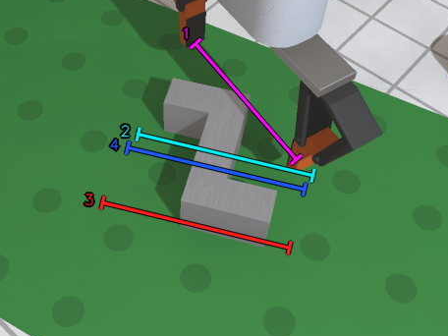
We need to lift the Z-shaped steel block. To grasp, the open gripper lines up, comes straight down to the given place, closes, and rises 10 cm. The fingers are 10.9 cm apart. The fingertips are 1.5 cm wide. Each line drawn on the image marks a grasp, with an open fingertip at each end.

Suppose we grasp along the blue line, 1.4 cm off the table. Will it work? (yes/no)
yes
